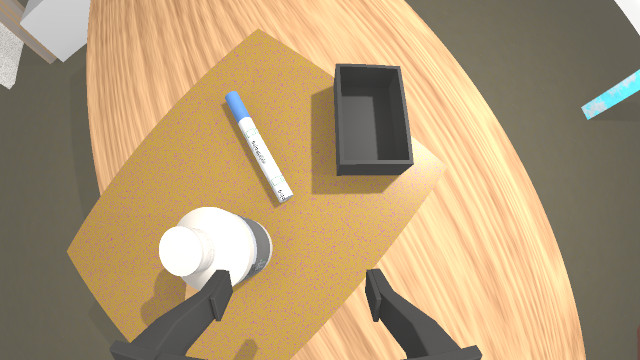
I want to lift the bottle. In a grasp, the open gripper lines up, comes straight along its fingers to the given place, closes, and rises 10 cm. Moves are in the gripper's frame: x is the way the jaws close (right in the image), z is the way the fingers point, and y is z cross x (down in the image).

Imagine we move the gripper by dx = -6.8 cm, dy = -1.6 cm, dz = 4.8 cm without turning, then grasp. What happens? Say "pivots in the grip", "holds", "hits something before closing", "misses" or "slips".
holds
